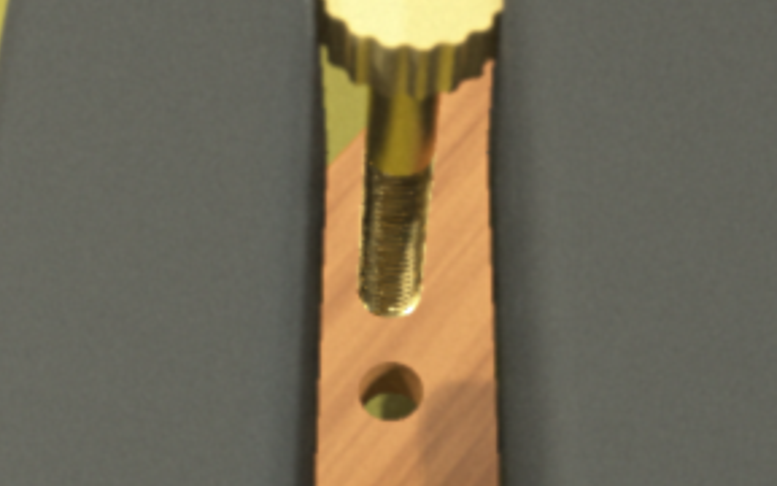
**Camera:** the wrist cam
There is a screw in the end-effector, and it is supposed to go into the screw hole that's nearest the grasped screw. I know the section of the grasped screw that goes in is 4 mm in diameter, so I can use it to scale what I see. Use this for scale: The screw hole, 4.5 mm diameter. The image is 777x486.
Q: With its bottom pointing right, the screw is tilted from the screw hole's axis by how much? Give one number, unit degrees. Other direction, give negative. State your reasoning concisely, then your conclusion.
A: Bottom at (388, 291)
20 mm back along its center line: (404, 94)
If it were straight, that would be at (385, 94)
The difference has a component of 18.3 px right
At about 19.22 px/mm, that's 18.3 / 19.22 = 1.0 mm
Its top leans asin(1.0 / 20) = 3° that way, so its bottom points left
Answer: -3
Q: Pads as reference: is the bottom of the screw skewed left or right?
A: left
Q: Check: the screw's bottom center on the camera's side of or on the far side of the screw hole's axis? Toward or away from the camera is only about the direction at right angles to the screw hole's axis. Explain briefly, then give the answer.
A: Bottom at (388, 291), screw hole at (390, 391)
Gap along the axis ≈ 15.0 mm
Pushed straight in, it lands at (390, 404)
Its miss has a component of 12.6 px towards the camera
Scale that way ≈ 13.37 px/mm
Offset = 12.6 / 13.37 = 0.9 mm
Answer: camera's side
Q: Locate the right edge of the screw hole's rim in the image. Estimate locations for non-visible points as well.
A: (423, 390)
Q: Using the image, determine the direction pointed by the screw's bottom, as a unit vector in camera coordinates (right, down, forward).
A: [-0.05, 0.63, 0.77]
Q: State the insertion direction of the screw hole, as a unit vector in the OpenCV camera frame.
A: [0.00, 0.63, 0.78]
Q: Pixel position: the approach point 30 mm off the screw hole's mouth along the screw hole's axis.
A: (386, 135)
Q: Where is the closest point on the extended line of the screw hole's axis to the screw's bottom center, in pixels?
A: (389, 278)
